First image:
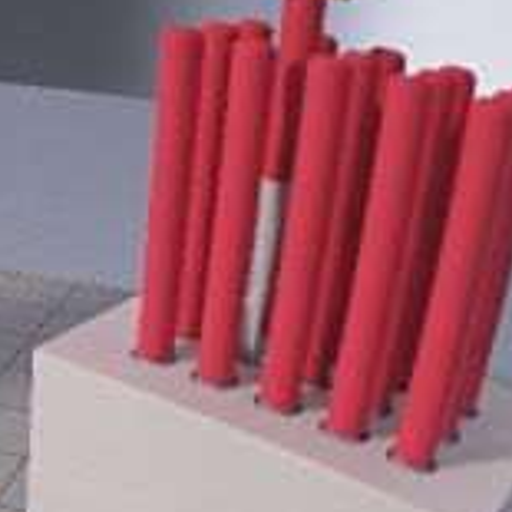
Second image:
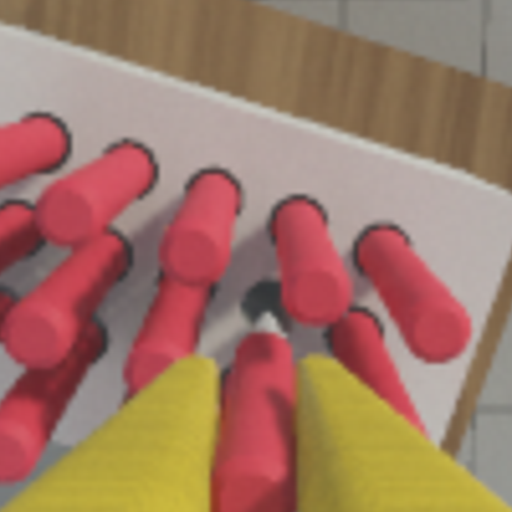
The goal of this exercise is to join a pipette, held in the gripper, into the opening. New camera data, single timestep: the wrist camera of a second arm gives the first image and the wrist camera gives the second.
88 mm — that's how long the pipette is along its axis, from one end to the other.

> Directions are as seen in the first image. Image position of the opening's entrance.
(247, 356)
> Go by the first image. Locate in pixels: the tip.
(252, 349)
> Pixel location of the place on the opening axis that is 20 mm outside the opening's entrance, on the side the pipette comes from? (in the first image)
(263, 249)
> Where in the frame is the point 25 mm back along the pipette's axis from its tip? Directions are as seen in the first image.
(274, 217)
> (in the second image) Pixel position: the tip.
(267, 315)
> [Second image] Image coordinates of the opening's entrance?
(271, 308)
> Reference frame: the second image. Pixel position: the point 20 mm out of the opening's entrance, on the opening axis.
(272, 337)
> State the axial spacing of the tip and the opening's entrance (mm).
1
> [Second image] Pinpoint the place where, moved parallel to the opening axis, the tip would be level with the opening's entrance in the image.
(267, 314)
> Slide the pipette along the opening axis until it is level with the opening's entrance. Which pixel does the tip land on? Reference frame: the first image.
(251, 355)
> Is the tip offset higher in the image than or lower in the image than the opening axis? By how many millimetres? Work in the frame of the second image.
1 mm lower
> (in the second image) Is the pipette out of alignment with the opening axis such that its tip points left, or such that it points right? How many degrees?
1 degree right
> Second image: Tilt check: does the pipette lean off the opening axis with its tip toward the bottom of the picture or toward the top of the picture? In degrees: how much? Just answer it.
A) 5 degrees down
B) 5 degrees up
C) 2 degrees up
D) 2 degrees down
D
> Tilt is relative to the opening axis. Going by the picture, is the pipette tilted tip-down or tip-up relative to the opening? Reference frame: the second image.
tip-down
